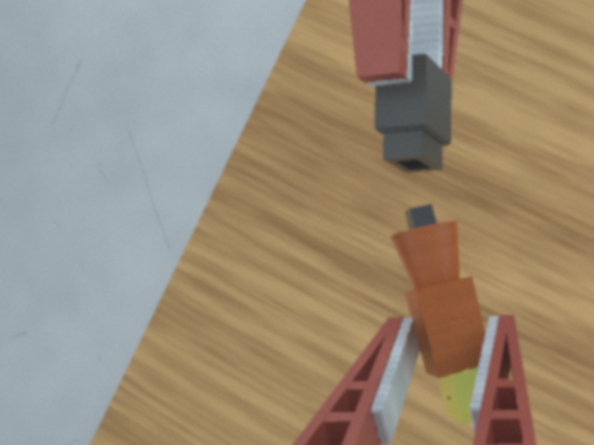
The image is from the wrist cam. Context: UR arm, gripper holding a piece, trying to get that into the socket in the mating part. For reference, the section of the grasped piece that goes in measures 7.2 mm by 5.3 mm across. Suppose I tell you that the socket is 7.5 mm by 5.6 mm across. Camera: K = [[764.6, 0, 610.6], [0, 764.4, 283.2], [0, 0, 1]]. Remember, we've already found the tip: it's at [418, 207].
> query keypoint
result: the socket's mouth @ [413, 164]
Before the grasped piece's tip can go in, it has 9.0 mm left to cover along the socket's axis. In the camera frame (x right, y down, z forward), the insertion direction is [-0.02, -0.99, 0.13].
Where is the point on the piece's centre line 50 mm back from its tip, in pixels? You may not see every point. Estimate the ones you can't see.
[469, 410]
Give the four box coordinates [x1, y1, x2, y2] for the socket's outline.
[394, 159, 431, 170]
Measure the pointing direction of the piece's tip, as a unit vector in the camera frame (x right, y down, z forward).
[-0.23, -0.97, -0.07]
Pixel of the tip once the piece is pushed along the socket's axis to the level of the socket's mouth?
[418, 171]
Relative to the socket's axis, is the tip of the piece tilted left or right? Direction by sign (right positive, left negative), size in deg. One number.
-15
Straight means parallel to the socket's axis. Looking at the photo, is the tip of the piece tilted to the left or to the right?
To the left.
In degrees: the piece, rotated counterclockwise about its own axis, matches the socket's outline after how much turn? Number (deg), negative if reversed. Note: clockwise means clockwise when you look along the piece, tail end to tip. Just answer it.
34
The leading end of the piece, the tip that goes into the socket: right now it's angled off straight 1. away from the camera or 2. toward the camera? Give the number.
2
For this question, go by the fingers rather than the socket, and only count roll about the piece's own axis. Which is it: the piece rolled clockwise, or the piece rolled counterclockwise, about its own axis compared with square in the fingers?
clockwise
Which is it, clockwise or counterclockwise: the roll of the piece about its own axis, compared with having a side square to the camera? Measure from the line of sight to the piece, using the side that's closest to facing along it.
clockwise
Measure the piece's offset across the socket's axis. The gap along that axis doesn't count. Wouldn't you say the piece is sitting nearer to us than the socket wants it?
No
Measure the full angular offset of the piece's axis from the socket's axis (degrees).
17°
